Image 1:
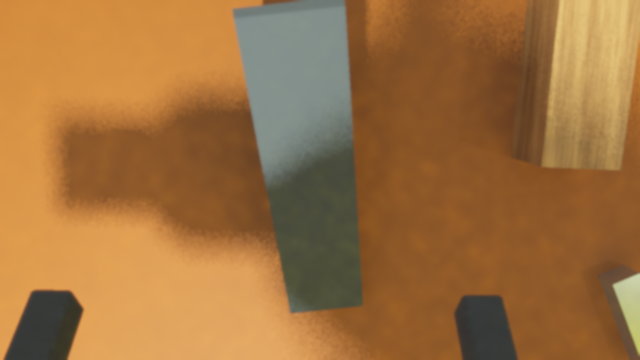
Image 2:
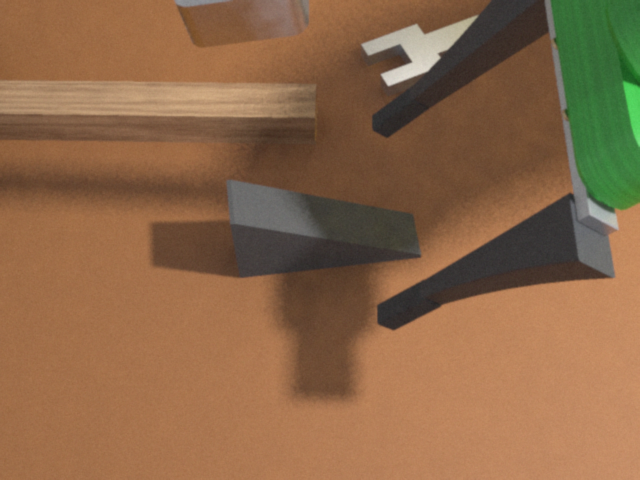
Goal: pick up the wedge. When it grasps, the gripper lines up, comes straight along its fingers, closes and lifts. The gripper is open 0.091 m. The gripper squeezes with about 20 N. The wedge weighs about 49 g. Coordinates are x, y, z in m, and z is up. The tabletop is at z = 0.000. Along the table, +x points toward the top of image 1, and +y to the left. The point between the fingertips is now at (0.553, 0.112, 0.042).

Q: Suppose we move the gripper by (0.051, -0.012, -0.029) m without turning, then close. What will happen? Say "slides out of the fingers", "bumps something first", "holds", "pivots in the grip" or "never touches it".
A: holds

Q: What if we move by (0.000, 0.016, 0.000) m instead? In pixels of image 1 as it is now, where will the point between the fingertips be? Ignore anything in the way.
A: (201, 302)

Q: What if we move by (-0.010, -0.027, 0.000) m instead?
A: (382, 339)

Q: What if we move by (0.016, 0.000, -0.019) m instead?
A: (274, 218)
